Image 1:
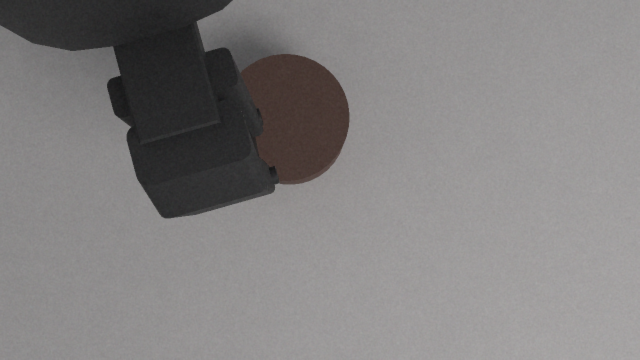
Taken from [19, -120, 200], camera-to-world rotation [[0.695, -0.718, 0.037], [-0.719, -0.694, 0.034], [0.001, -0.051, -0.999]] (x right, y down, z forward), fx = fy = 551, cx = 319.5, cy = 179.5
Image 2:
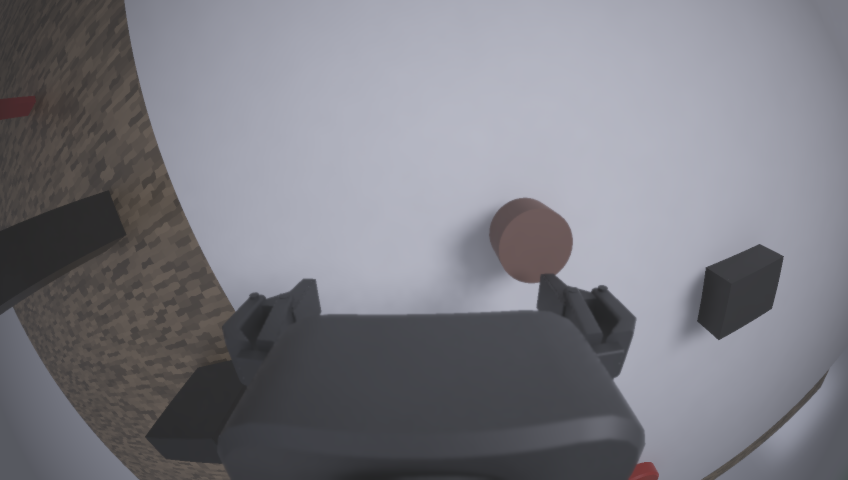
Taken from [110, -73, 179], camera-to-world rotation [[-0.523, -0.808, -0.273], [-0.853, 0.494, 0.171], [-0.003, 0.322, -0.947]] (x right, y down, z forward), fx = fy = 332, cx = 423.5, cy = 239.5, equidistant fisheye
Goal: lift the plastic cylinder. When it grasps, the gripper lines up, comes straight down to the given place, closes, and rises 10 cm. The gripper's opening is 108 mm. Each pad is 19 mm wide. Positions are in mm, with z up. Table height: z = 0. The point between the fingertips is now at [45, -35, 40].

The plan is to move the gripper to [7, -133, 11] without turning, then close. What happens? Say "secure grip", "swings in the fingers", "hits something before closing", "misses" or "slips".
hits something before closing

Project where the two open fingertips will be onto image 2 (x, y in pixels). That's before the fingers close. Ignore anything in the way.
[519, 240] and [668, 236]

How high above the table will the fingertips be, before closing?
11 mm

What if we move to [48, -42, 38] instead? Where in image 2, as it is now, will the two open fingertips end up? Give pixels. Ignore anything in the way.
[327, 283] and [548, 278]

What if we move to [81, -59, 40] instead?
[311, 209] and [551, 204]

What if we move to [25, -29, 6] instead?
[347, 299] and [525, 295]

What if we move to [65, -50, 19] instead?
[329, 233] and [536, 229]
